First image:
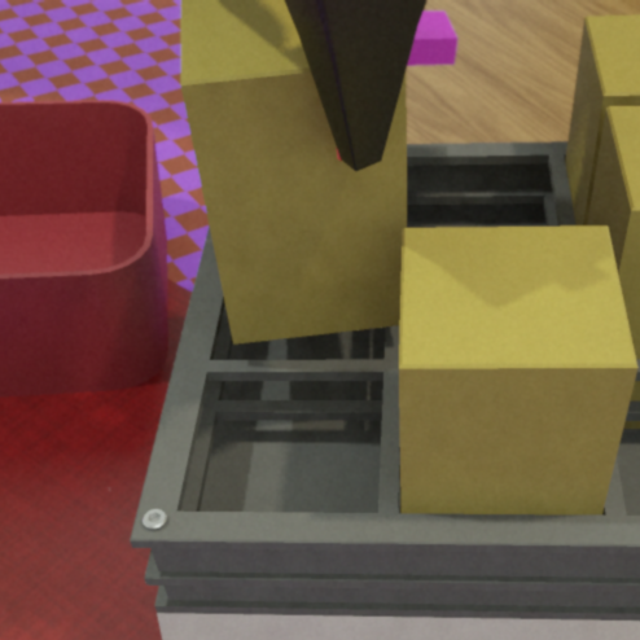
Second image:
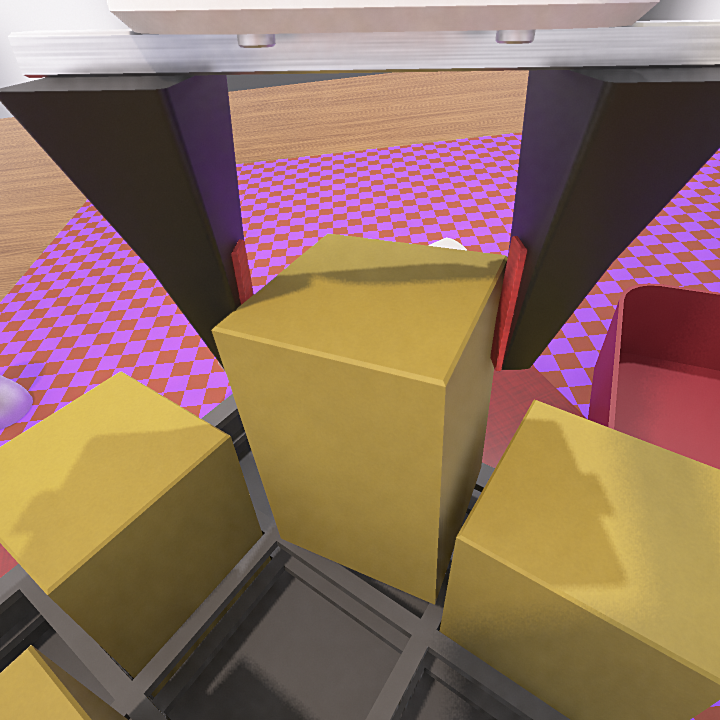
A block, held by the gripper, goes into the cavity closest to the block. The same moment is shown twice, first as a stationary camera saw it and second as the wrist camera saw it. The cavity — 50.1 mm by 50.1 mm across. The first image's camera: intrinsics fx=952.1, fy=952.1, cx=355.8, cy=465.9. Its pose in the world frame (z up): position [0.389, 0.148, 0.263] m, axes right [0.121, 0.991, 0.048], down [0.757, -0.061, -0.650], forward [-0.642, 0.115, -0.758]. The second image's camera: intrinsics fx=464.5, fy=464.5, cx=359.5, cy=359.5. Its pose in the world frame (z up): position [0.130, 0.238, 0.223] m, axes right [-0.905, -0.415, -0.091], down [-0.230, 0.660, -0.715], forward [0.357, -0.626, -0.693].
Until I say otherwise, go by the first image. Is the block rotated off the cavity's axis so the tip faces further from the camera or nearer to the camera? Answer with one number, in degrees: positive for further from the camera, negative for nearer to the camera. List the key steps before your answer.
Tip at (313, 278)
50 mm back along its center line: (297, 126)
If it were straight, that would be at (297, 121)
The difference has a component of 4.7 px nearer to the camera
At about 2.04 px/mm, that's 4.7 / 2.04 = 2.3 mm
Its tail end leans asin(2.3 / 50) = 3° that way, so its tip points further from the camera
Answer: 3

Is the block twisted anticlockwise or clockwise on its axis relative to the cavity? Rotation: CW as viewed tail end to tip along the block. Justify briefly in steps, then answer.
Across its tip, its midline runs from (233, 287) to (393, 269)
Matched to the cavity, that would run from (233, 279) to (393, 278)
So it's rolled about 9° anticlockwise
Answer: Anticlockwise

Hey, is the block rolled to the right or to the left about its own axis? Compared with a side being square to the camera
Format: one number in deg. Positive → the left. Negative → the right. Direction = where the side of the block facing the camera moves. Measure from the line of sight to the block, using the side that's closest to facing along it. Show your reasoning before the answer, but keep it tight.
Across its tip, its midline runs from (233, 287) to (393, 269)
Square to the camera, that would run from (233, 286) to (393, 270)
So it's rolled about 1° to the right
Answer: -1

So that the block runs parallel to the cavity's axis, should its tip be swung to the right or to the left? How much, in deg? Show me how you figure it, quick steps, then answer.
Tip at (313, 278)
50 mm back along its center line: (297, 126)
If it were straight, that would be at (297, 121)
The difference has a component of 1.0 px to the left
At about 3.94 px/mm, that's 1.0 / 3.94 = 0.3 mm
Its tail end leans asin(0.3 / 50) = 0° that way
Answer: 0 deg

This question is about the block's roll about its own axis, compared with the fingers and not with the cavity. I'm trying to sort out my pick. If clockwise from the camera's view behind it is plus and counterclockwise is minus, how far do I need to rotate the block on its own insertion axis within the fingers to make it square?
-26°

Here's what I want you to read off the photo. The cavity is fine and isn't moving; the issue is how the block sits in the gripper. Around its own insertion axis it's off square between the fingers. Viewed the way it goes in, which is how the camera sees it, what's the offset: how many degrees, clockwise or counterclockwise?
26 degrees clockwise
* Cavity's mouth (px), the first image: (303, 303)
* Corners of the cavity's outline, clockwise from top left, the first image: (232, 253), (388, 251), (384, 359), (209, 359)
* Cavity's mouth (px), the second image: (391, 509)
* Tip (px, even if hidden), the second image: (386, 502)
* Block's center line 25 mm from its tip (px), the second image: (382, 450)
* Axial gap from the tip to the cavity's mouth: 8.9 mm
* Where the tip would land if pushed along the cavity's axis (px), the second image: (386, 517)
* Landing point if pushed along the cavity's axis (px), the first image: (315, 302)

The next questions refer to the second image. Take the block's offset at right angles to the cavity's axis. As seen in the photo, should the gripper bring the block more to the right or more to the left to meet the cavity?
It should bring it more to the right.

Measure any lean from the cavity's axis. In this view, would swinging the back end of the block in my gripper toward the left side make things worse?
Yes

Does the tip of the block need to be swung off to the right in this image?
No.
